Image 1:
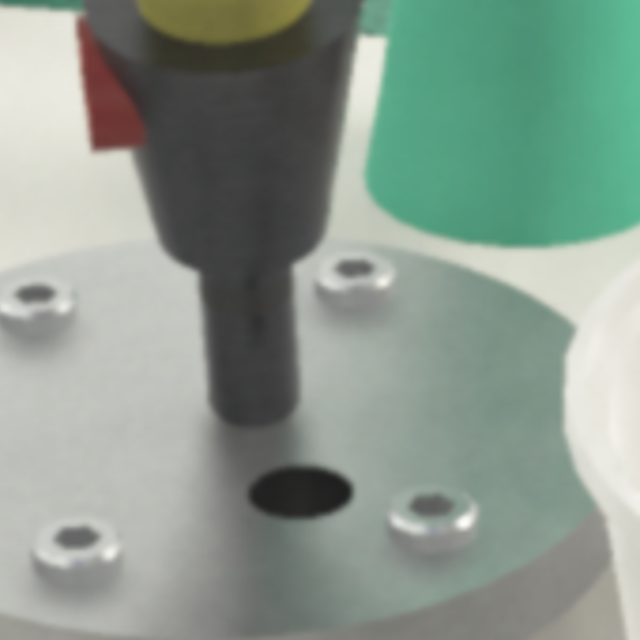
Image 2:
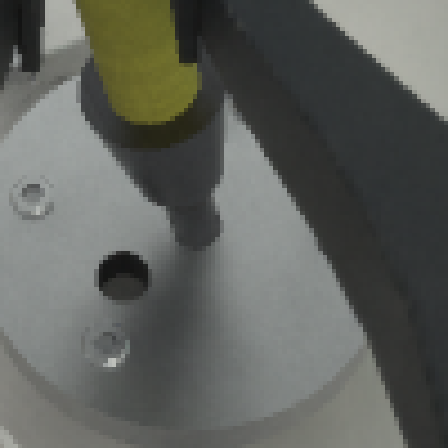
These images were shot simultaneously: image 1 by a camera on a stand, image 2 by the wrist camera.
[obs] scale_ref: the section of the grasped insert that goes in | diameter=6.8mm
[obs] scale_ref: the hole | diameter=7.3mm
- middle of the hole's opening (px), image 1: (300, 491)
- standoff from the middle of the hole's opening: 0.7 mm
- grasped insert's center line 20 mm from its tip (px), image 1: (238, 173)
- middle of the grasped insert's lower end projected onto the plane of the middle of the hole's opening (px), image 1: (255, 407)
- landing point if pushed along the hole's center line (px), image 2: (197, 231)
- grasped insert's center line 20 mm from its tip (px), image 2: (172, 148)
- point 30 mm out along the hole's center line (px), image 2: (117, 148)
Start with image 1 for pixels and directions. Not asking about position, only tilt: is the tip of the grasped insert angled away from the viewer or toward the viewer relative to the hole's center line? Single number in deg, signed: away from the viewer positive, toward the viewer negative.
10
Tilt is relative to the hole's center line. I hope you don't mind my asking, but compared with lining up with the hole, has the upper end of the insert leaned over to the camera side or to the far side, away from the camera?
Camera side
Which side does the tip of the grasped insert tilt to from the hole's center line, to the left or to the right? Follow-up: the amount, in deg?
2° right
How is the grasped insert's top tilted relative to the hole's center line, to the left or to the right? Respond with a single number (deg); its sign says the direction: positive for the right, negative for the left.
-2
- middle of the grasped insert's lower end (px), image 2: (197, 228)
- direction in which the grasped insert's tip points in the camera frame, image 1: [0.02, 0.80, 0.61]
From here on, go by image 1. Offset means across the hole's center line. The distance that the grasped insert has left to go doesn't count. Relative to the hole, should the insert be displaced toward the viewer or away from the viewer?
Toward the viewer
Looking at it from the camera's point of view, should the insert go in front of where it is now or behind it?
front
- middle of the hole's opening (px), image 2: (123, 276)
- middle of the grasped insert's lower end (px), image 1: (255, 399)
